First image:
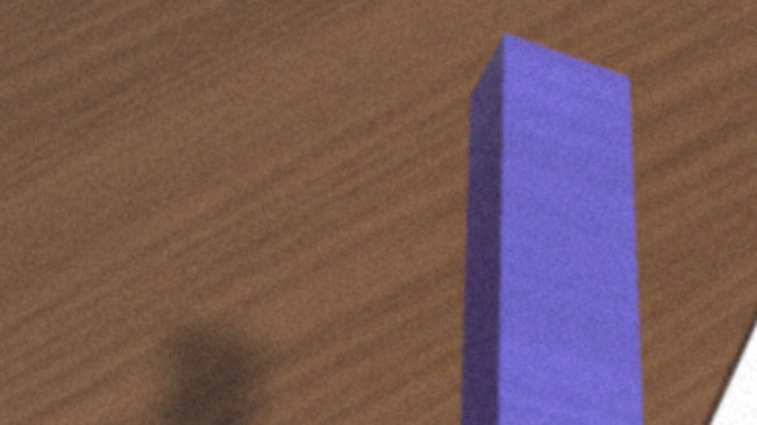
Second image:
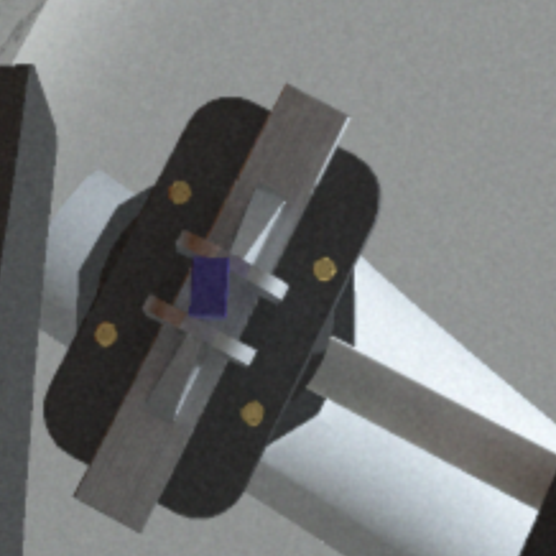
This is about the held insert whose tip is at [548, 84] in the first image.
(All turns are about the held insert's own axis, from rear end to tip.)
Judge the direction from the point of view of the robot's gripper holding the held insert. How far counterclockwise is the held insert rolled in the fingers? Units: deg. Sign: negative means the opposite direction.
-25
